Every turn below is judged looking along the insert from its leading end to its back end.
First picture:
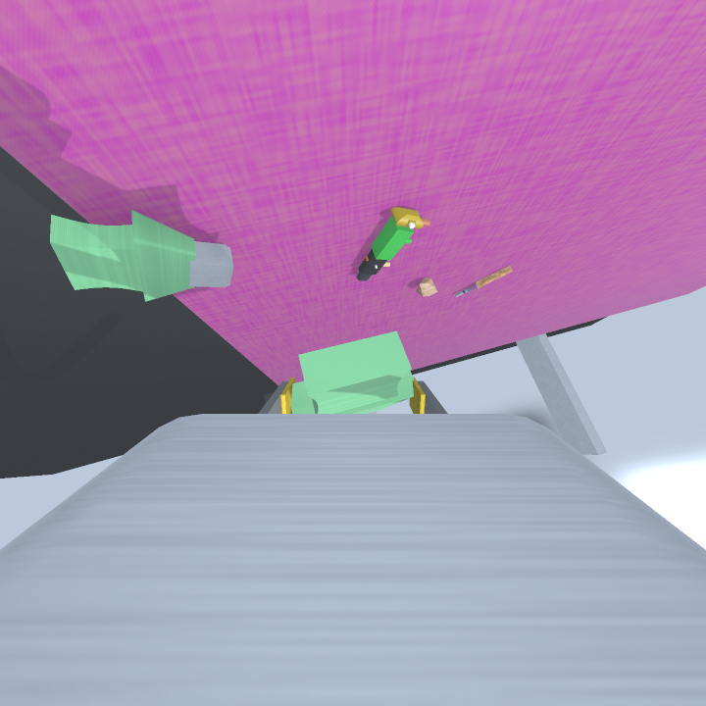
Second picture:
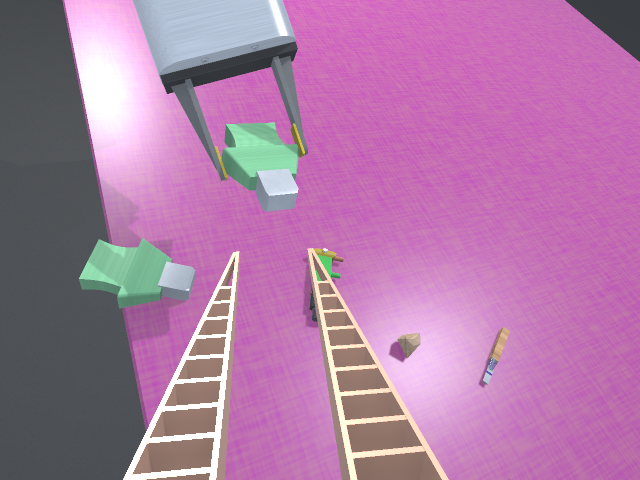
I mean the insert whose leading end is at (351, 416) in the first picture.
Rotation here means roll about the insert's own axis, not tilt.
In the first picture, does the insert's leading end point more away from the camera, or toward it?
away
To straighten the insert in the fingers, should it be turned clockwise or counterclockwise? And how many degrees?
15.9 deg counterclockwise
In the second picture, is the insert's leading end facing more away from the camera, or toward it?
toward
